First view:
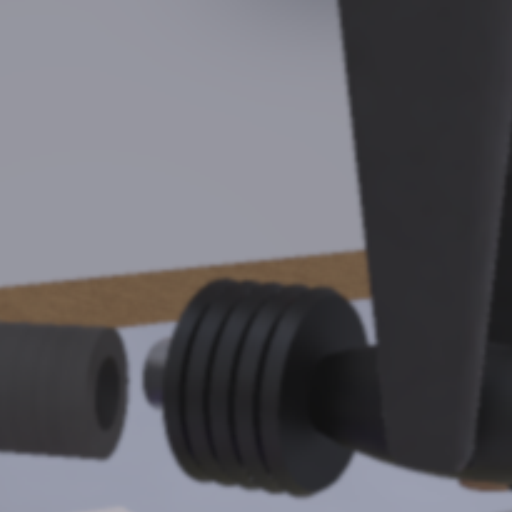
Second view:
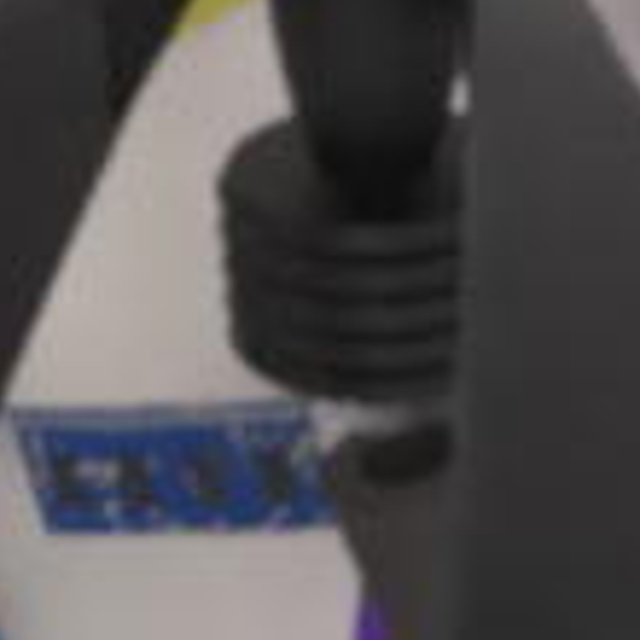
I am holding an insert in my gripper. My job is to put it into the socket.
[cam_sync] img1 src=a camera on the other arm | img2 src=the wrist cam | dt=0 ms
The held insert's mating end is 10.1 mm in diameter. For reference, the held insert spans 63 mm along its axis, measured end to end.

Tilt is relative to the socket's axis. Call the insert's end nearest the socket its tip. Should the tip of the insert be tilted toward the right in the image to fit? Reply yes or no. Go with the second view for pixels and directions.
yes

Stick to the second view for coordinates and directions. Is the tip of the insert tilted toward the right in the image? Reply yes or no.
no

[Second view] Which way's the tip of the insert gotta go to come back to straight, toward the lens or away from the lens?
Toward

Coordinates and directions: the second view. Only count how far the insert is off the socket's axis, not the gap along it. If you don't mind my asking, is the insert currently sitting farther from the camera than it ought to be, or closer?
closer
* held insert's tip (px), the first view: [161, 374]
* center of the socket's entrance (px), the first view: [107, 393]
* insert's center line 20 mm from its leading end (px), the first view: [291, 389]
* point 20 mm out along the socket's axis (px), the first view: [248, 402]
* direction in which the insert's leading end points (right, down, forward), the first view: [-0.82, -0.11, 0.57]
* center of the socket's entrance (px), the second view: [409, 452]
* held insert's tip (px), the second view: [386, 403]
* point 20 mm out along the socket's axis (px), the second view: [341, 279]
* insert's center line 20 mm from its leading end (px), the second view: [376, 212]
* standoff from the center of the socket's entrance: 8.1 mm
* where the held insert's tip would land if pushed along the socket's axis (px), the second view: [414, 471]
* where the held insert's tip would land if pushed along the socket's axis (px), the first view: [105, 370]
